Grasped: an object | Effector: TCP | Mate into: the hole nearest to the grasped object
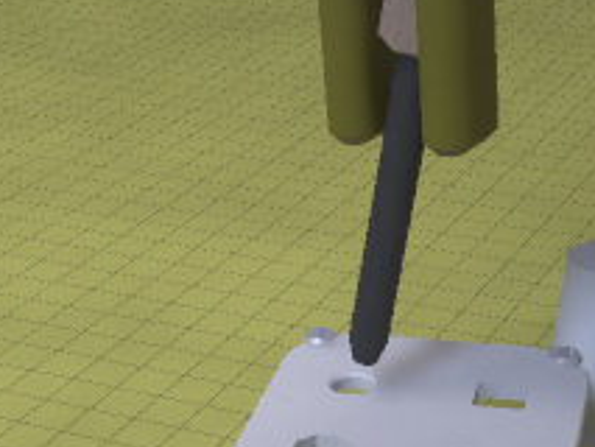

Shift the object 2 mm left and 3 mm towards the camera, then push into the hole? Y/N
No. That move goes the wrong way. Tilt the object's top 9 degrees left and 4 degrees away from the camera, pivoting on its bottom. Shift the object 2 mm left and 3 mm away from the camera. Then guide it straight in.
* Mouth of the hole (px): (352, 383)
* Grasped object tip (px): (364, 359)
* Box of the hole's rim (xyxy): [331, 373, 373, 392]
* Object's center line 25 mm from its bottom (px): (387, 233)
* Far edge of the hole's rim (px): (352, 373)
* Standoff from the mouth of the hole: 6 mm
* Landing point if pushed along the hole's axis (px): (365, 389)
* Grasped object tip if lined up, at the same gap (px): (352, 352)
